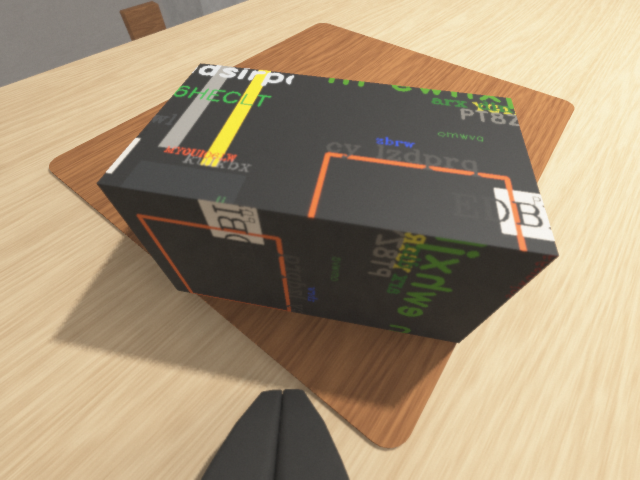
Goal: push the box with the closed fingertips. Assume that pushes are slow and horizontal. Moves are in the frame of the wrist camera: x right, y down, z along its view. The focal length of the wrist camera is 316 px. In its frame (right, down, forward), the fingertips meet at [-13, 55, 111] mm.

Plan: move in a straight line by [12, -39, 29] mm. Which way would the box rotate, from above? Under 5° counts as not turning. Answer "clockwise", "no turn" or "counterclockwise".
no turn

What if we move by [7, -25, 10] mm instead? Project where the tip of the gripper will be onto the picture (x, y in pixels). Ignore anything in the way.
[304, 316]
